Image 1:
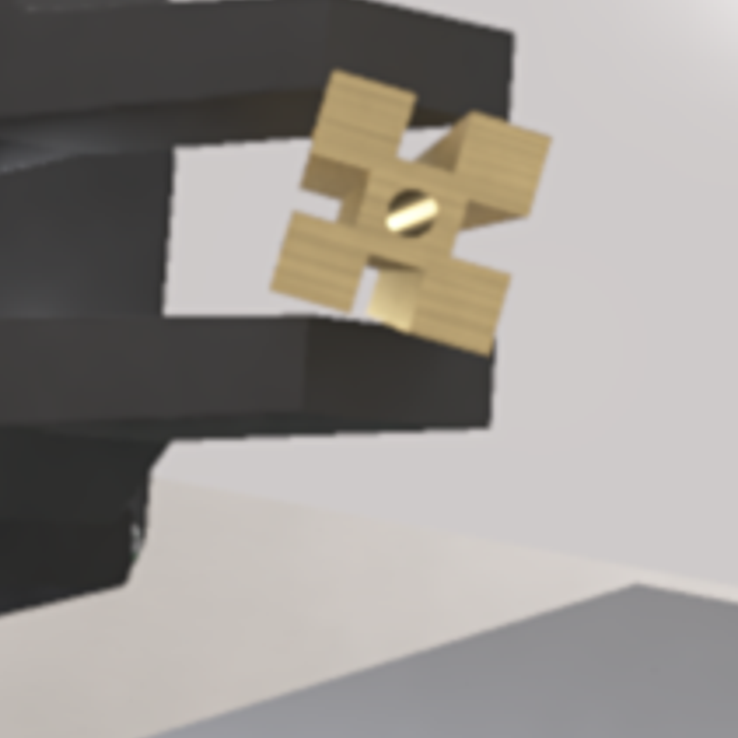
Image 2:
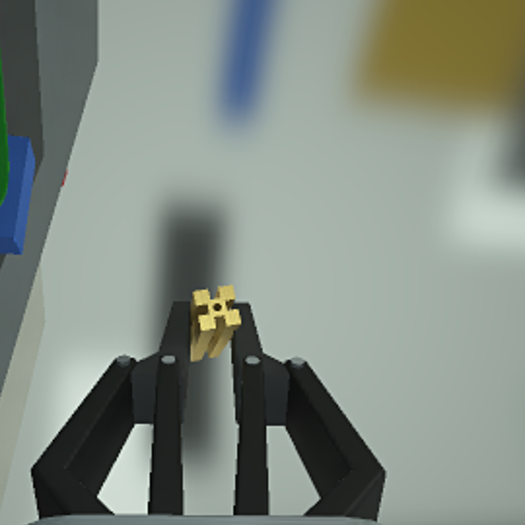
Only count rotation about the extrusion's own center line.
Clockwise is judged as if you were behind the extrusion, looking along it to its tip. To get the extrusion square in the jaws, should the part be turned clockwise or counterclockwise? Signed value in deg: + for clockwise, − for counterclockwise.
12
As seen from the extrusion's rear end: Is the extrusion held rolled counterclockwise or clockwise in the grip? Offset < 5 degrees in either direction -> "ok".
counterclockwise
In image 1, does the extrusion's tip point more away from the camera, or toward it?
toward
